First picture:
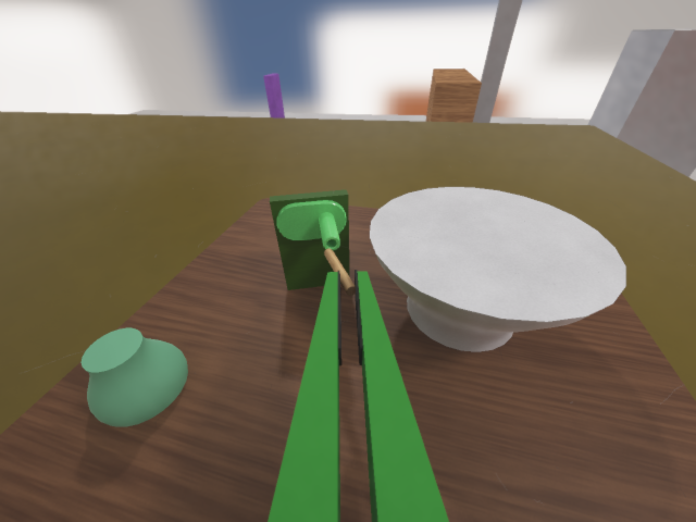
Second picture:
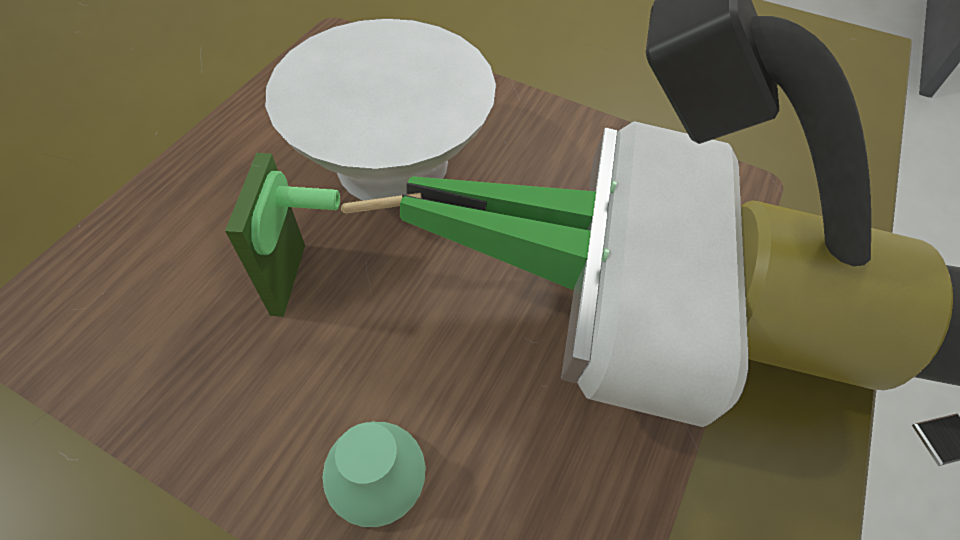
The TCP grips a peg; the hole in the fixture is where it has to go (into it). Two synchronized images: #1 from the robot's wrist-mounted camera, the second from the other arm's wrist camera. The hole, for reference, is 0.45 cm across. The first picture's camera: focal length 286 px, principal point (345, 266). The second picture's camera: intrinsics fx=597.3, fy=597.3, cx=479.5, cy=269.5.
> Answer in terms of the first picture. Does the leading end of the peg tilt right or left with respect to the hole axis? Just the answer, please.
Left
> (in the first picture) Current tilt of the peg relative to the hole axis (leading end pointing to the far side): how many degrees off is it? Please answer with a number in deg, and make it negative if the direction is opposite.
5
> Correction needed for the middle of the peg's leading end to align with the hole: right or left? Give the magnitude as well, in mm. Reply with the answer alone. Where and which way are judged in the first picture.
Right, 2.6 mm
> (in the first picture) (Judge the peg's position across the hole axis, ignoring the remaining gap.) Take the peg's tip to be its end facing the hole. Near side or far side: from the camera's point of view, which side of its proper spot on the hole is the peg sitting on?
Far side
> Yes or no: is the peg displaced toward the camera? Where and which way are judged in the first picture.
No
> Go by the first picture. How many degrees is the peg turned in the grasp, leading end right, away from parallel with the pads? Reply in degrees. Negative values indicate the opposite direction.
-18
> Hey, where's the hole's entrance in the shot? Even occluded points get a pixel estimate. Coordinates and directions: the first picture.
(331, 244)
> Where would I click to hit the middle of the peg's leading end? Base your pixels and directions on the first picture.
(327, 251)
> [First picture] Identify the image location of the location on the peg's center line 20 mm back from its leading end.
(341, 273)
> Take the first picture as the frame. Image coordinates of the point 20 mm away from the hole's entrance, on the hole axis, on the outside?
(337, 271)
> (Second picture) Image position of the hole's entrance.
(337, 200)
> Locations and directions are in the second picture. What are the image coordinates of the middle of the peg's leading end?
(341, 208)
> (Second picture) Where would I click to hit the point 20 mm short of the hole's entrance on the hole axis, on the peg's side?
(387, 203)
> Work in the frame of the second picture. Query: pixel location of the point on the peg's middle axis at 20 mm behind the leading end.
(390, 202)
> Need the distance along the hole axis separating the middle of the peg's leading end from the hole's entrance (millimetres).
1.5 mm
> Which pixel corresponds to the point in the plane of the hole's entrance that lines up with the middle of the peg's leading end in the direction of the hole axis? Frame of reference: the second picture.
(337, 208)
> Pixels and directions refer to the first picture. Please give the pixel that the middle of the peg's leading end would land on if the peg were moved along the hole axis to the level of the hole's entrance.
(327, 249)
